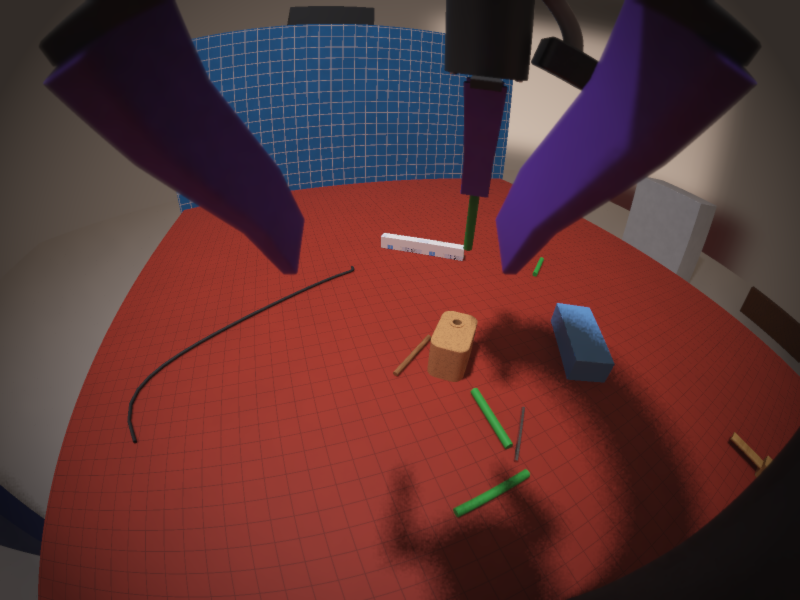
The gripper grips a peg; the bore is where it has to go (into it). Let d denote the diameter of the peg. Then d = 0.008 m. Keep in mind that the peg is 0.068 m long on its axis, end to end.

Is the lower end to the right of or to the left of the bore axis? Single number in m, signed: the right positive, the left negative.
-0.0007
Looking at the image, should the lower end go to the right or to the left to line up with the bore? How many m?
Right, 0.0007 m
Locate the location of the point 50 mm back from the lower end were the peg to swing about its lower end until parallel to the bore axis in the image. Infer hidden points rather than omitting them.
(474, 193)
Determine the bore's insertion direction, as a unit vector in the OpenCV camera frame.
[-0.03, 0.82, 0.56]
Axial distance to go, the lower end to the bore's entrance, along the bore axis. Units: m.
0.0821 m
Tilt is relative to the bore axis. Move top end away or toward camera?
away
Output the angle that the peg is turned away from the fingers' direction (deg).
0°
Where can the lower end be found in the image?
(467, 248)
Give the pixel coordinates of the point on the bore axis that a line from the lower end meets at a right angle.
(468, 248)
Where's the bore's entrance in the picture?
(457, 322)
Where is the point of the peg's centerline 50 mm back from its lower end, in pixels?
(474, 197)
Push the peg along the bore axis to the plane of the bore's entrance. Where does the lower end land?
(456, 322)
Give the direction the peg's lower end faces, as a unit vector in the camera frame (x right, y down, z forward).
[0.01, 0.72, 0.70]
